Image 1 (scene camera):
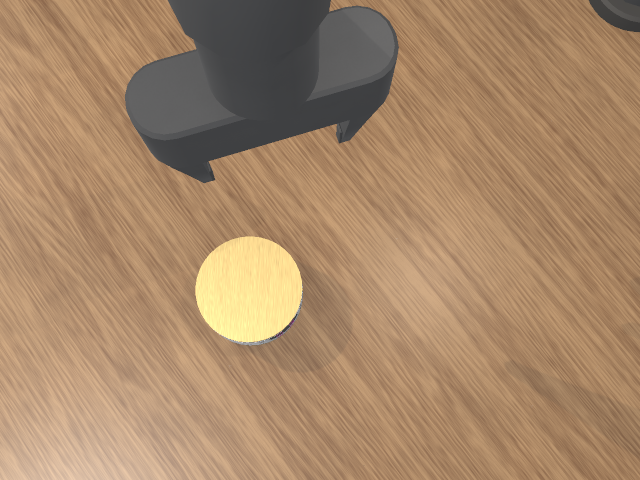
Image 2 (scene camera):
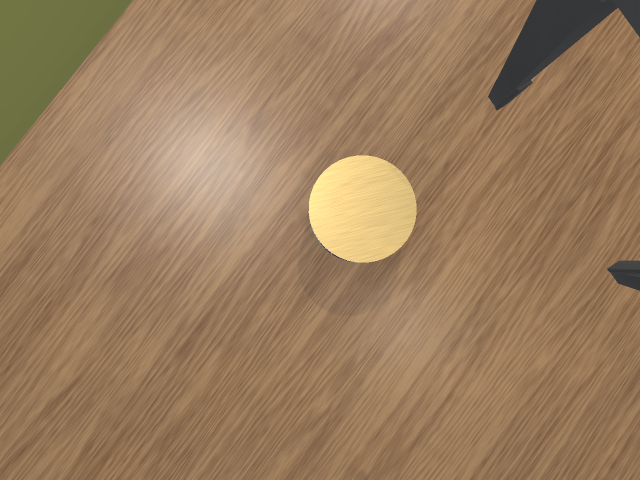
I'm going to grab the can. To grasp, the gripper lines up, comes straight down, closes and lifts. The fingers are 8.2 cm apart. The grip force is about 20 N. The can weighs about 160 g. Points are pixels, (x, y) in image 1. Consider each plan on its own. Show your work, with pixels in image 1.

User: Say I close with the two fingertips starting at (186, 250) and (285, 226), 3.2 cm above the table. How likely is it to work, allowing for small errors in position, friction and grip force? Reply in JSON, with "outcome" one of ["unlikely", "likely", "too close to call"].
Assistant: Way in: clear.
The fingers overlap it by 0.3 cm from their tips.
They only catch its edge, so the first finger pushes it aside.
Answer: {"outcome": "unlikely"}

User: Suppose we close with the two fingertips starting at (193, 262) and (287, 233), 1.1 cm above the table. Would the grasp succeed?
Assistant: Way in: clear.
The fingers overlap it by 2.4 cm from their tips.
They meet a corner or a slope.
That's too steep for friction to hold.
Answer: No.
